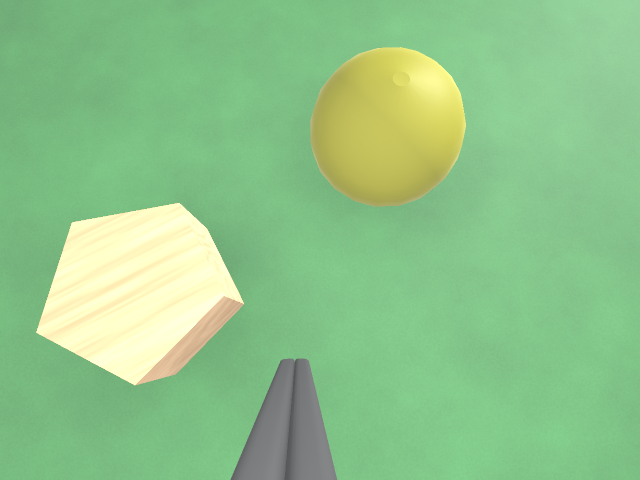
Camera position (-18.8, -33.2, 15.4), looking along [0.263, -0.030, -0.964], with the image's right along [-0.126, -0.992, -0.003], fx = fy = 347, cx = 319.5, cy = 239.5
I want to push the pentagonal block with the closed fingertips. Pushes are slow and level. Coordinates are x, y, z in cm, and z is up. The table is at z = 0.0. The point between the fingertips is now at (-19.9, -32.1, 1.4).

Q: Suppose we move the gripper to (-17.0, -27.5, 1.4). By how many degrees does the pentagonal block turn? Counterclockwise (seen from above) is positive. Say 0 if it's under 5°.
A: 0

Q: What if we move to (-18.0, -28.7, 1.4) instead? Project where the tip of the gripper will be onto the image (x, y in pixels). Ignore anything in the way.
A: (205, 330)

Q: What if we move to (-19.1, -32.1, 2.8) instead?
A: (289, 347)
